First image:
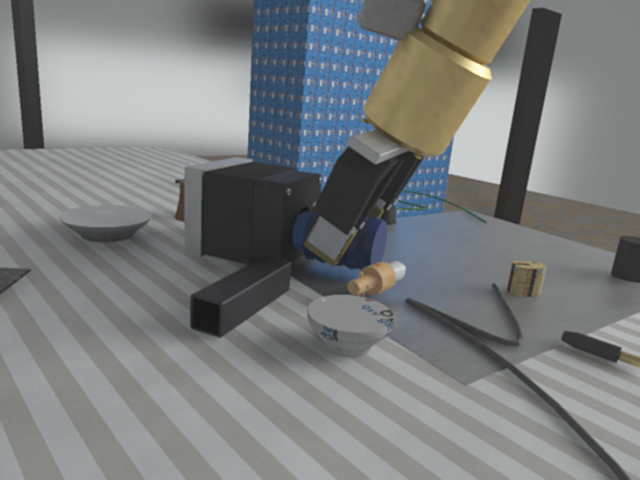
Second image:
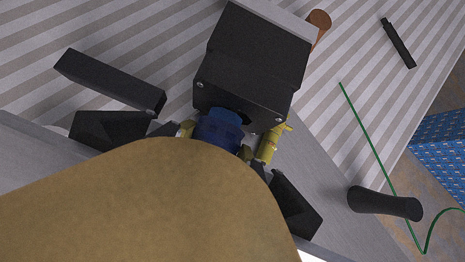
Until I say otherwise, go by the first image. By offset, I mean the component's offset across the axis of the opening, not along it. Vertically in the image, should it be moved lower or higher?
Higher

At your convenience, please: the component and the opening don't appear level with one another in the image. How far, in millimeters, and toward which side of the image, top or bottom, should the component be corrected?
Toward the top, 3.1 mm

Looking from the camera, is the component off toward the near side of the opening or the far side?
Near side

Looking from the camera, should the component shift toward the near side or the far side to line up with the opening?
Far side
